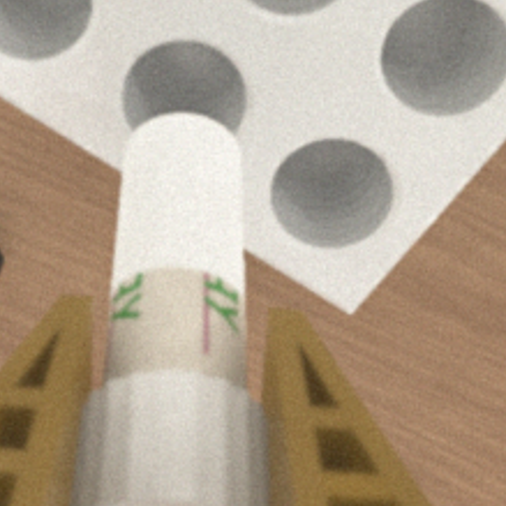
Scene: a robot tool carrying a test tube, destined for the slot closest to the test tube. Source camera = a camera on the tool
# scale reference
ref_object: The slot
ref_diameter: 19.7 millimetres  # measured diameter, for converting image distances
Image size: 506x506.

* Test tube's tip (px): (182, 150)
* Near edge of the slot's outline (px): (187, 42)
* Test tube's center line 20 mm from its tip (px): (178, 266)
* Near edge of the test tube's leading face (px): (185, 113)
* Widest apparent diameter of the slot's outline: 127 px
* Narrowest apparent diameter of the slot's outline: 117 px
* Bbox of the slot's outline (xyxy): [120, 42, 247, 159]
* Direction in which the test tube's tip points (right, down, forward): [0.05, -0.63, 0.78]
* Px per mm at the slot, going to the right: 6.5
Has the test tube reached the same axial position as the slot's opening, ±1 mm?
No
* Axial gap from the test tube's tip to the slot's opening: 14 mm
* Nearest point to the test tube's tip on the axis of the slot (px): (181, 139)
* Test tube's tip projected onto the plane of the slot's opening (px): (184, 112)
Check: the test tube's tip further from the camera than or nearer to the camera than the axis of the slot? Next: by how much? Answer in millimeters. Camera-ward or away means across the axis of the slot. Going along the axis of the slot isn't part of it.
2 mm further
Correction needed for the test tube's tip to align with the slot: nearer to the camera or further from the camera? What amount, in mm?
2 mm nearer
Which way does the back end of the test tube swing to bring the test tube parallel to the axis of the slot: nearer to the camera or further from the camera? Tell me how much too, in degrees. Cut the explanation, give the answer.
21 degrees nearer
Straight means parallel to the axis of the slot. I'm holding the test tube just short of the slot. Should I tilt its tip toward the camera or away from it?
Away from the camera.
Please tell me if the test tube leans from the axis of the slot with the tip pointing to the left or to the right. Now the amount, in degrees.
1 degree left
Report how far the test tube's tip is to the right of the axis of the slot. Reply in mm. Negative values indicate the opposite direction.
0
